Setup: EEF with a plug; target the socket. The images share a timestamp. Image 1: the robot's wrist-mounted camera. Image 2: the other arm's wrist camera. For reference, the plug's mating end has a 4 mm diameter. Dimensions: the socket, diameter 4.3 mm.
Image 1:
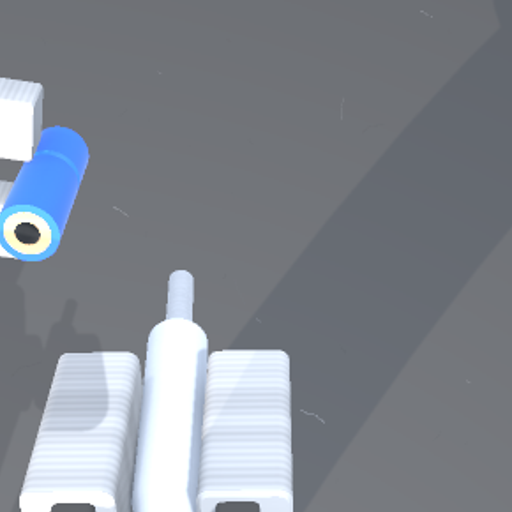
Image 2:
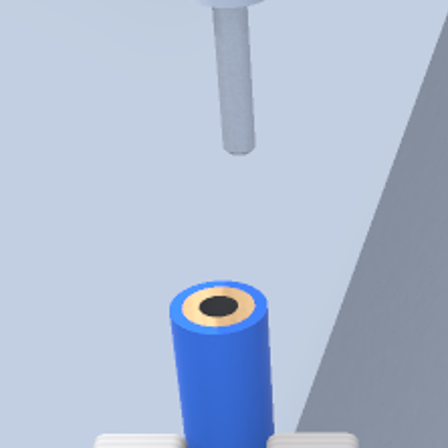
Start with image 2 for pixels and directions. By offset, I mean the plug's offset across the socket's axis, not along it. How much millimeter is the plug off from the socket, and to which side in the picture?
3.7 mm to the right
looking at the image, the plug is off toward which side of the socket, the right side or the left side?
the right side
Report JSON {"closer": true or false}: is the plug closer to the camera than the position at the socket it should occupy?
{"closer": false}
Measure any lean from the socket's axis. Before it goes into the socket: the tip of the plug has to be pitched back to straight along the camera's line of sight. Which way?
Away from the lens
